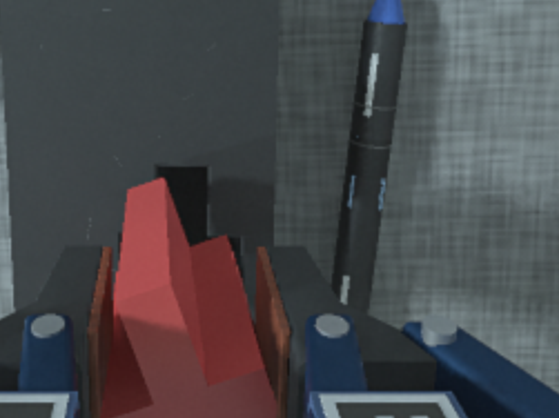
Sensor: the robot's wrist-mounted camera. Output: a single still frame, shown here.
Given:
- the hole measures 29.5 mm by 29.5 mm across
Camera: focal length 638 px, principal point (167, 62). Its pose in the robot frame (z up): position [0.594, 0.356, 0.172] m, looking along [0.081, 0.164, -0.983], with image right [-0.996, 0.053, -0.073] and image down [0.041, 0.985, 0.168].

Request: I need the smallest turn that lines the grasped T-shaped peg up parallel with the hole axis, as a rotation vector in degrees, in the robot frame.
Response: [-2, 6, 0]
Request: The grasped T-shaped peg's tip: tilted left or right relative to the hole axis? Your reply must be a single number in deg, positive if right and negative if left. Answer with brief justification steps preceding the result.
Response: Tip at (165, 236)
30 mm back along its center line: (168, 304)
If it were straight, that would be at (152, 309)
The difference has a component of 15.1 px right
At about 5.58 px/mm, that's 15.1 / 5.58 = 2.7 mm
Its back end leans asin(2.7 / 30) = 5° that way, so its tip points left
Answer: -5
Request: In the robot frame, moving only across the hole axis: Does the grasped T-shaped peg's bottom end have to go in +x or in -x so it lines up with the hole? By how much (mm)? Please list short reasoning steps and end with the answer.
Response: Move right ≈ 3.8 mm, along [-0.98, 0.18, 0.00]
Move away from the camera ≈ 1.3 mm, along [0.18, 0.98, 0.00]
x: 3.8 × -0.98 + 1.3 × 0.18 = -3.5 mm
Answer: -x, 3.5 mm
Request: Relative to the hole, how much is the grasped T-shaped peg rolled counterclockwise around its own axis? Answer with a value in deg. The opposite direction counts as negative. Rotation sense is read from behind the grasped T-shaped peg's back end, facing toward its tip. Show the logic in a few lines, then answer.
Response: Across its tip, its midline runs from (110, 254) to (220, 217)
Matched to the hole, that would run from (106, 237) to (223, 235)
So it's rolled about 19° counterclockwise
Answer: 19
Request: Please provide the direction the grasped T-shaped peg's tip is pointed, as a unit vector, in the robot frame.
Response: [0.10, 0.03, -0.99]
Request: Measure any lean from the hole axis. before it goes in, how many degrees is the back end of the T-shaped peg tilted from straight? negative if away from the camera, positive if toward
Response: +3°
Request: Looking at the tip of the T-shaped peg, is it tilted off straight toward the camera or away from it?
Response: Away
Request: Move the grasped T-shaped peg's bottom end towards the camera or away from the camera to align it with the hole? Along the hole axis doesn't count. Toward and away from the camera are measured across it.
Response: Away
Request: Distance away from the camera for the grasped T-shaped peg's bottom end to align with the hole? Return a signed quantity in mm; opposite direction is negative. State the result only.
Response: 1.3
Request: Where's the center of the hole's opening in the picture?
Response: (182, 226)
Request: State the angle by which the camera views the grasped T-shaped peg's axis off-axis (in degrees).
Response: 23°
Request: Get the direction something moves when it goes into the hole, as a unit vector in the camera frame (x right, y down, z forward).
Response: [0.07, -0.17, 0.98]
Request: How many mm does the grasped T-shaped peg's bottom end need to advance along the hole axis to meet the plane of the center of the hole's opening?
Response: 9.3 mm
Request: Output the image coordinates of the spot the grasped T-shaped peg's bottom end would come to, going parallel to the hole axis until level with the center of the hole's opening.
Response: (168, 219)
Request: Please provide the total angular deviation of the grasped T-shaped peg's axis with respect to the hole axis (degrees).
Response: 6°
